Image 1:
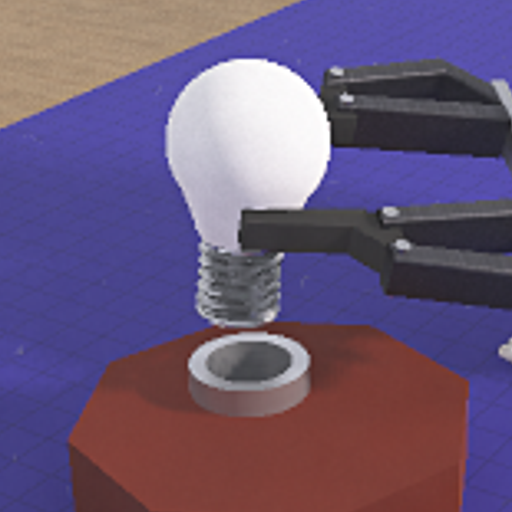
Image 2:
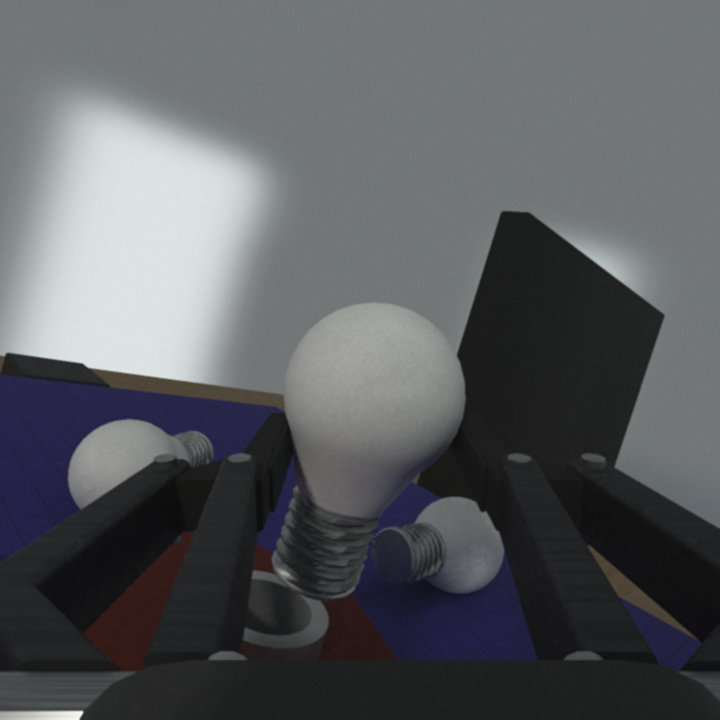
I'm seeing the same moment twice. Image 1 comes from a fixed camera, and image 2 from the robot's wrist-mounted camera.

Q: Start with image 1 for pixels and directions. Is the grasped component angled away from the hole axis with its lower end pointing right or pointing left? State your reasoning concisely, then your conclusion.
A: Lower end at [237, 312]
50 mm back along its center line: [247, 160]
If it were straight, that would be at [229, 162]
The difference has a component of 17.4 px right
At about 3.39 px/mm, that's 17.4 / 3.39 = 5.1 mm
Its rear end leans asin(5.1 / 50) = 6° that way, so its lower end points left
Final answer: Left
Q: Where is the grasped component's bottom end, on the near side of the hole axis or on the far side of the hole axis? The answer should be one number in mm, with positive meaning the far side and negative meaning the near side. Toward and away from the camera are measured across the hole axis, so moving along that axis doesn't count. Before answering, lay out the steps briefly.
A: Image 1: lower end at [237, 312], hole at [249, 361]
Image 2: lower end at [313, 573], hole at [266, 605]
Let g be the gap along the axis, d the offset away from image 1's camera, and s the offset to the right in image 1
s ≈ -2.9 mm
In image 1 it looks 15.4 mm out along the axis: 0.88 g + 0.48 d = 15.4
In image 2 it looks 10.4 mm across the axis (right is positive): 0.99 d - 0.15 s = 10.4
Solving: g = 12.0 mm, d = 10.1 mm
Final answer: 10.1
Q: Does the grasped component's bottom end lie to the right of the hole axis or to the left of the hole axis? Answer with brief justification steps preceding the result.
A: Lower end at [237, 312], hole at [249, 361]
Gap along the axis ≈ 12.1 mm
Pushed straight in, it lands at [238, 346]
Its miss has a component of 9.5 px left
Scale that way ≈ 3.24 px/mm
Offset = 9.5 / 3.24 = 2.9 mm
Final answer: Left
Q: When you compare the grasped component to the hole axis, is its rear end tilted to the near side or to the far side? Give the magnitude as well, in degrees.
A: Far side, 2°
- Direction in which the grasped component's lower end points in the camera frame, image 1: [-0.08, 0.91, 0.41]
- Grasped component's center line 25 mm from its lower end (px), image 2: [339, 495]
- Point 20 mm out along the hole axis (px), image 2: [286, 539]
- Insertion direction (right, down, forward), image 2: [-0.29, 0.96, 0.06]
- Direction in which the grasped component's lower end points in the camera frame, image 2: [-0.30, 0.94, 0.16]
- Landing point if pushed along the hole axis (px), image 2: [302, 612]
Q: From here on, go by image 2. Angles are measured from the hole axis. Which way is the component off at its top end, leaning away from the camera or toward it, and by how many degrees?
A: Toward the camera, 6°
